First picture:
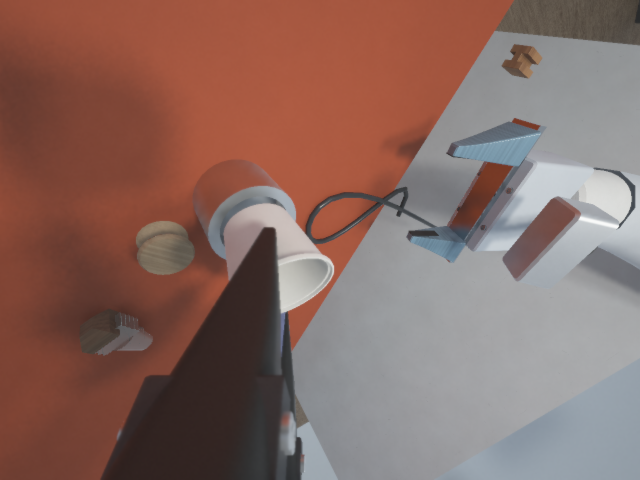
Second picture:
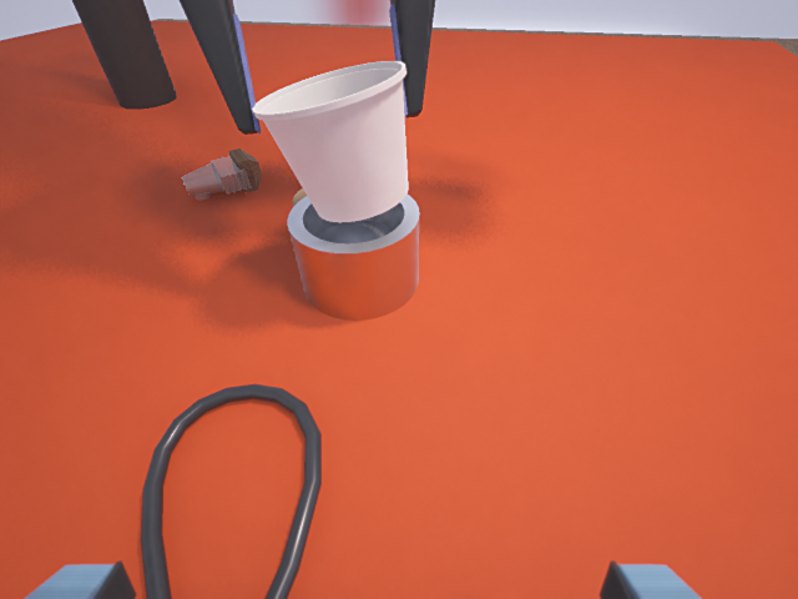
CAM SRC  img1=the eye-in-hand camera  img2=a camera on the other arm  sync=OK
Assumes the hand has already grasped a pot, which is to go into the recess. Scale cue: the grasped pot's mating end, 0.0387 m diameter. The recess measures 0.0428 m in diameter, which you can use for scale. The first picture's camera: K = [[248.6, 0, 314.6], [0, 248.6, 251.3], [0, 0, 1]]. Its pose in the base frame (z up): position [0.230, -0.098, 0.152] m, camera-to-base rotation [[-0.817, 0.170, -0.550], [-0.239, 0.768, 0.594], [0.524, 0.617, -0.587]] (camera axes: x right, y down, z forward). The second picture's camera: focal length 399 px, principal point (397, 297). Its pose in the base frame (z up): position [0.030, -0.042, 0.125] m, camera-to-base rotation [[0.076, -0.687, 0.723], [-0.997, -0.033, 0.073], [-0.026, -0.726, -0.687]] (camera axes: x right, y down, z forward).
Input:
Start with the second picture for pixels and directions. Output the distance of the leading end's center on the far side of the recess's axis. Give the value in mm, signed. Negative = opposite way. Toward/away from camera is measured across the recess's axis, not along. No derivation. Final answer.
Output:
1

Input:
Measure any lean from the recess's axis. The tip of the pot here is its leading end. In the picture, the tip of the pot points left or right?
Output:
right

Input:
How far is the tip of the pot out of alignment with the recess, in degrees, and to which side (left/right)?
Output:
11 degrees, right

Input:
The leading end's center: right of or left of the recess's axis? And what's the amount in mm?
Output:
right, 4 mm

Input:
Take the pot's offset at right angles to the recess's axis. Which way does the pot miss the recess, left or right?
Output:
right

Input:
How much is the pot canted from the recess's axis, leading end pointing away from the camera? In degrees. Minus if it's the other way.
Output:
-5

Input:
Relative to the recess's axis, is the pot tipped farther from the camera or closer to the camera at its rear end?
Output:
farther
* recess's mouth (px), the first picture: (256, 228)
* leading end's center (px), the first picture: (258, 229)
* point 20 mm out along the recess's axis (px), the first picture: (269, 248)
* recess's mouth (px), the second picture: (353, 213)
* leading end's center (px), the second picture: (362, 197)
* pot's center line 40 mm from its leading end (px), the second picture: (330, 93)
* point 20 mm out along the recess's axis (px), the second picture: (348, 168)
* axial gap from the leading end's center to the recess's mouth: 7 mm
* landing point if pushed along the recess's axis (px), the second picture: (363, 211)
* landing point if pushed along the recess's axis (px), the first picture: (253, 222)
